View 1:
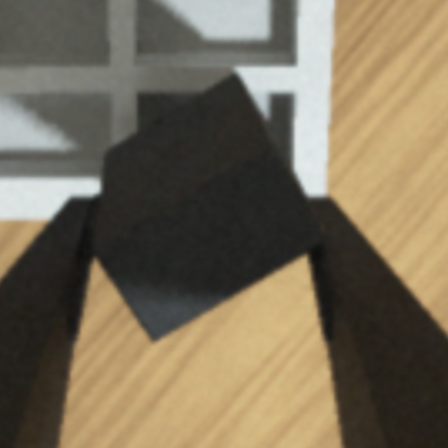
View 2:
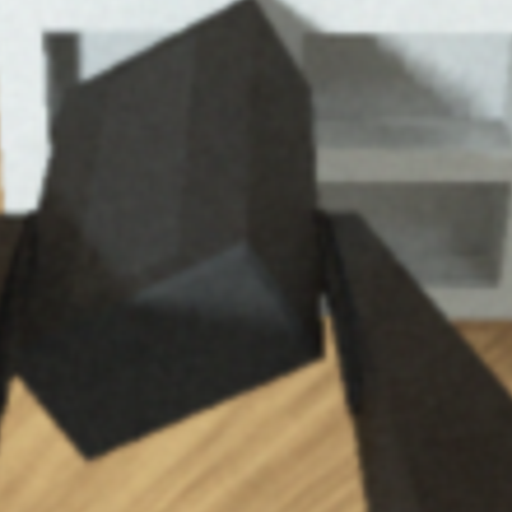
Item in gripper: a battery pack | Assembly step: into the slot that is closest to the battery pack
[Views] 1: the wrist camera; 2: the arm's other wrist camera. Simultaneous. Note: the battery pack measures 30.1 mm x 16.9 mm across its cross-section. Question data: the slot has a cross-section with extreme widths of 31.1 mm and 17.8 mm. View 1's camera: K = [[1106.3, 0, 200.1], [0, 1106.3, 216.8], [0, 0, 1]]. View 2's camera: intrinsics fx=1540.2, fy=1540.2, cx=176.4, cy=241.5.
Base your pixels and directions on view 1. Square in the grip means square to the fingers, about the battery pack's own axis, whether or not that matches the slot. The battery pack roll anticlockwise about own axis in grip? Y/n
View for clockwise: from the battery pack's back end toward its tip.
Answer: Yes

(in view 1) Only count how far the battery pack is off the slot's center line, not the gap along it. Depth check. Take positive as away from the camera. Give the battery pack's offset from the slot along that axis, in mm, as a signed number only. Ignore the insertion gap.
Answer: +1.1

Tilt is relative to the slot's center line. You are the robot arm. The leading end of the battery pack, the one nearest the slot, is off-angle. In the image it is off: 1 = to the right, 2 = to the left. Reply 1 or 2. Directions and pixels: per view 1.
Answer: 2

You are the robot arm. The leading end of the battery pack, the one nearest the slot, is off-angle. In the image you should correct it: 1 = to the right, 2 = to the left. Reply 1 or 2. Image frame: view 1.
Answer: 1

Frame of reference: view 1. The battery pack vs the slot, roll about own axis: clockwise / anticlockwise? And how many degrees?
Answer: 31° anticlockwise

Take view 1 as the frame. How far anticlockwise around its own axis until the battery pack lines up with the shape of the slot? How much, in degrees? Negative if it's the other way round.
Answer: -31

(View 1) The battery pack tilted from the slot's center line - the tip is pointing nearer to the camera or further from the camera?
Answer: Further

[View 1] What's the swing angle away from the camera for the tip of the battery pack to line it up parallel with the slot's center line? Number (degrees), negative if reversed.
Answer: -5

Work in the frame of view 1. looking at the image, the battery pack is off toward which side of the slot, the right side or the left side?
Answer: the left side

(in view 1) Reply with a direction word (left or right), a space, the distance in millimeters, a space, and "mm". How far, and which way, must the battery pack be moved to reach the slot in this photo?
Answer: right 4.7 mm
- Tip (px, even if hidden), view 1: [193, 146]
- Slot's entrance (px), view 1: [216, 135]
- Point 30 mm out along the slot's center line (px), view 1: [222, 187]
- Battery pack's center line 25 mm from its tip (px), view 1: [199, 179]
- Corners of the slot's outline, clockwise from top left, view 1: [136, 92], [295, 91], [293, 177], [138, 178]
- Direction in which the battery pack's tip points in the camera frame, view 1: [-0.05, -0.29, 0.95]
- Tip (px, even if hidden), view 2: [187, 87]
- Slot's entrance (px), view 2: [154, 90]
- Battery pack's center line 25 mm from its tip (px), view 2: [179, 179]
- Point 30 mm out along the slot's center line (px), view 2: [146, 185]
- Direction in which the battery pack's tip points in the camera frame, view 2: [0.05, -0.55, 0.84]
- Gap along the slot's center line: 2.2 mm
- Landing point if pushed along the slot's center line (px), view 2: [187, 81]
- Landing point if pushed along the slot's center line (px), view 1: [192, 142]
